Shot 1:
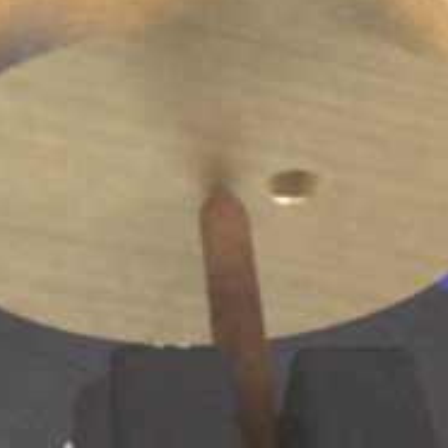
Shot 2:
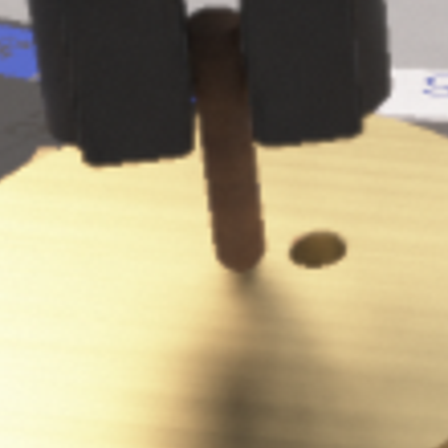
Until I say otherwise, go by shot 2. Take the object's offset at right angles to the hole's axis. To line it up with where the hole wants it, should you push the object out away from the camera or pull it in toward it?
Push out
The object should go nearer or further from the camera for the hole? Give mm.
Further, 1.4 mm.
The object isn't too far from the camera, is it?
No, it isn't.
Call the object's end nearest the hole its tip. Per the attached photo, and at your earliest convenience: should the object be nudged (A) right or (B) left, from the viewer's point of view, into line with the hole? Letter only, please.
A
